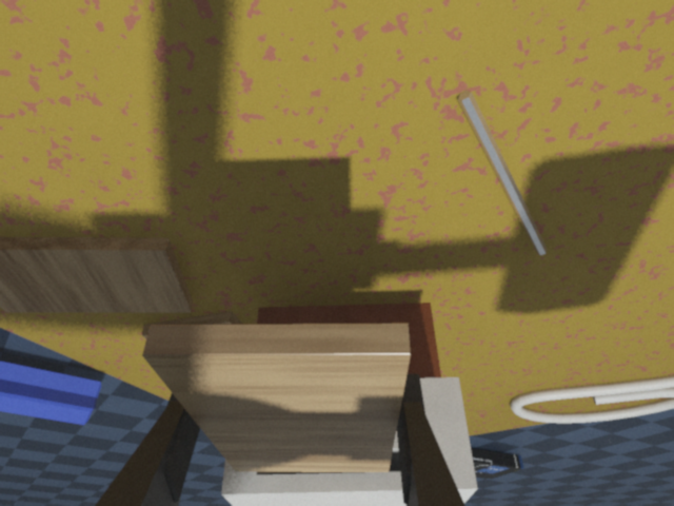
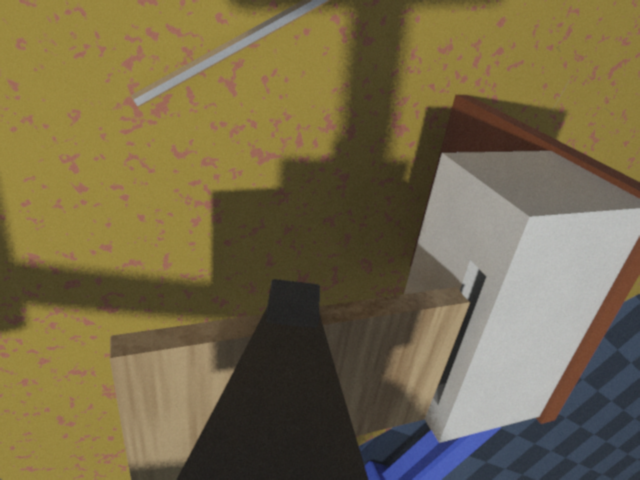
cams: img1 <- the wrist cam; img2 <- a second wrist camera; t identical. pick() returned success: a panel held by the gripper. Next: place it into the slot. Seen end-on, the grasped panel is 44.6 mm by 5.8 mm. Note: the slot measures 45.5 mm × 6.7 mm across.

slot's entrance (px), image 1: (333, 461)
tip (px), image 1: (312, 461)
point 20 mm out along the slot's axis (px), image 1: (330, 441)
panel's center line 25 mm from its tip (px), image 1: (304, 435)
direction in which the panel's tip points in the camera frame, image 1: [0.04, 0.60, 0.80]
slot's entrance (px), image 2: (453, 338)
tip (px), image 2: (439, 358)
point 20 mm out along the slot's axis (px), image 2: (385, 350)
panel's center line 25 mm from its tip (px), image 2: (354, 375)
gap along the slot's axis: 2.7 mm
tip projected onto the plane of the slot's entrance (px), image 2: (448, 356)
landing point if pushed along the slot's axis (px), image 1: (312, 464)
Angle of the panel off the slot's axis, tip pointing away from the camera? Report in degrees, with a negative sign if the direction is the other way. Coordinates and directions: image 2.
0
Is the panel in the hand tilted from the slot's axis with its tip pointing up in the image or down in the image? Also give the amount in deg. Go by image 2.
0 deg
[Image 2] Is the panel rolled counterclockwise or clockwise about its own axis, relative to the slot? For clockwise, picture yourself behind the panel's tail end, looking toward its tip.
clockwise
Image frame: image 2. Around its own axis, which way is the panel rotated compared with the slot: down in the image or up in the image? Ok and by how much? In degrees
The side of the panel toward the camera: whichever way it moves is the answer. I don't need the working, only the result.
down, 2 deg
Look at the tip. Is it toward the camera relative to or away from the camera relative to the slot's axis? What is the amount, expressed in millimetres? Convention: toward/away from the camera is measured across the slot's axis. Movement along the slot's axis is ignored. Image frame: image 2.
away, 4.3 mm
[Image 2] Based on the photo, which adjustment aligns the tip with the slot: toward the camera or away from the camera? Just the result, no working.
toward
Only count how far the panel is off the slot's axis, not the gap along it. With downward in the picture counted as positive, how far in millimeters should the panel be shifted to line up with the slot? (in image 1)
-0.7 mm
